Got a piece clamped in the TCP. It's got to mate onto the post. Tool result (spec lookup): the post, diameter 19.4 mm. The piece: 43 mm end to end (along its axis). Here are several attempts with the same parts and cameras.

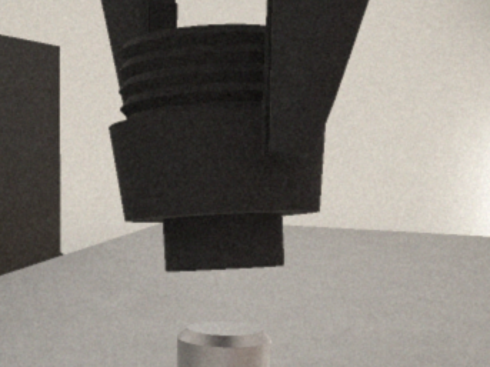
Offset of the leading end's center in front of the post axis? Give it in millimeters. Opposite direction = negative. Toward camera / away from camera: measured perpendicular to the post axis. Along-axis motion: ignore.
6
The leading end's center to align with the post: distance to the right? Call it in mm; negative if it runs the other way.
0
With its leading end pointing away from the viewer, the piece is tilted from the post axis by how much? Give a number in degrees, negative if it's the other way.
-7

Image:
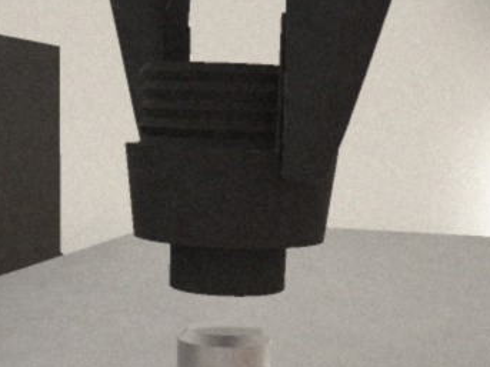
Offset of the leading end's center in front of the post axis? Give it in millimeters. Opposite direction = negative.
0
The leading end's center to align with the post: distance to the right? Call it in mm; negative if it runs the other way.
0
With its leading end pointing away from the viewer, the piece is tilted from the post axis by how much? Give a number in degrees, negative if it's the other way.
0

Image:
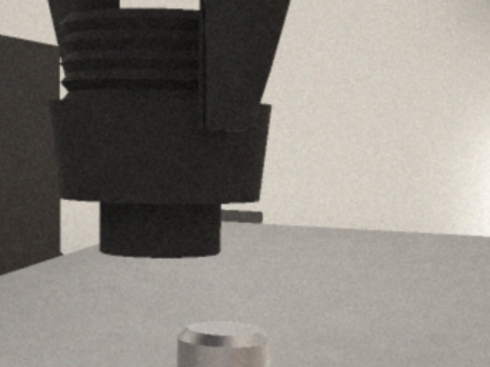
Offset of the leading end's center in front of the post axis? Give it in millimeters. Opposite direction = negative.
8
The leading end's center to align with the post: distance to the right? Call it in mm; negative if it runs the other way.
13
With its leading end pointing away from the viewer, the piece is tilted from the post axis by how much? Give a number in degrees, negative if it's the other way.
-2

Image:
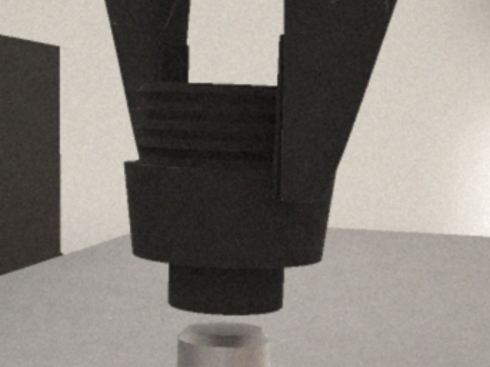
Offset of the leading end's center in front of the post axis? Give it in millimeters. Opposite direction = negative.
0
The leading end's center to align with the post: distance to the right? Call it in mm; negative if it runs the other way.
0
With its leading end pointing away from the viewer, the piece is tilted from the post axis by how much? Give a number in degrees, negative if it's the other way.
0

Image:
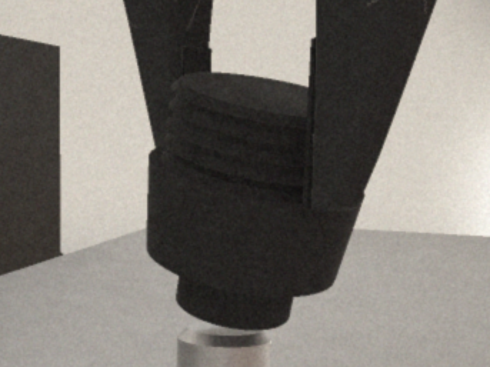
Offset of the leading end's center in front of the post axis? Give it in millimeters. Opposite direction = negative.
1
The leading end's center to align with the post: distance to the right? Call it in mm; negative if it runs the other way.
-1
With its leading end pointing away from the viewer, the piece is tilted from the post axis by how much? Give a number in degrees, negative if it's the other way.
11
